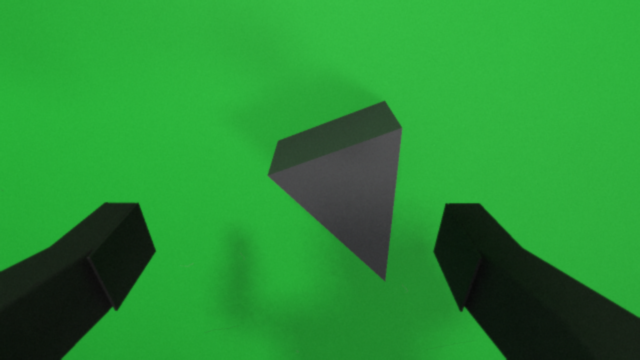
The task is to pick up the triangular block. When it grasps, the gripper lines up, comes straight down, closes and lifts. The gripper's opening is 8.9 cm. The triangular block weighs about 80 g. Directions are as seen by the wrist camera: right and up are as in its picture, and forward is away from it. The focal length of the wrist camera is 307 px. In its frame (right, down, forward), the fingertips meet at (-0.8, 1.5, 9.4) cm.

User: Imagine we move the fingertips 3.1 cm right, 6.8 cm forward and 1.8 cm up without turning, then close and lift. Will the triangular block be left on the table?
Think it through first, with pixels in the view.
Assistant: Open fingertips: (279, 174) and (448, 174)
Their height above the table: 0.9 cm
Way in: clear.
The fingers overlap it by 2.8 cm from their tips.
Width at the pads: 4.4 cm
Once gripped, the pads press on it about 20° from head-on.
Weight: about 80 g
Center of mass: (349, 182), 0.4 cm horizontally from the middle of where it's gripped
The pads can hold that.
Answer: No
